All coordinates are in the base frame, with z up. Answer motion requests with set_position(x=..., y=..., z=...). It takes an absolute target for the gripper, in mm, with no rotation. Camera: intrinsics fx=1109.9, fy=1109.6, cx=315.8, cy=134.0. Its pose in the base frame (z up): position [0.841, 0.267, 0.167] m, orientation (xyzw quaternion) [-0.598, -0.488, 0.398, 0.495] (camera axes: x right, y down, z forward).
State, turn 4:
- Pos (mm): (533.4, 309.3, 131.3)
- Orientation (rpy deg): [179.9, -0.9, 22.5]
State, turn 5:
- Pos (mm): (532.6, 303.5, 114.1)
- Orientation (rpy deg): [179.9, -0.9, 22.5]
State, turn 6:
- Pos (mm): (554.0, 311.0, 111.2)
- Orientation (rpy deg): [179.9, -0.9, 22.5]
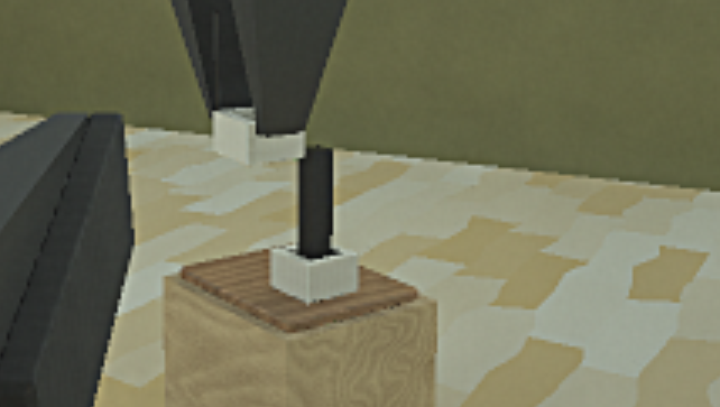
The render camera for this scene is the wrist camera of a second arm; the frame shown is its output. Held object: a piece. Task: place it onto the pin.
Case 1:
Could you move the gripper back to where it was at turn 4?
set_position(x=533.4, y=309.3, z=131.3)
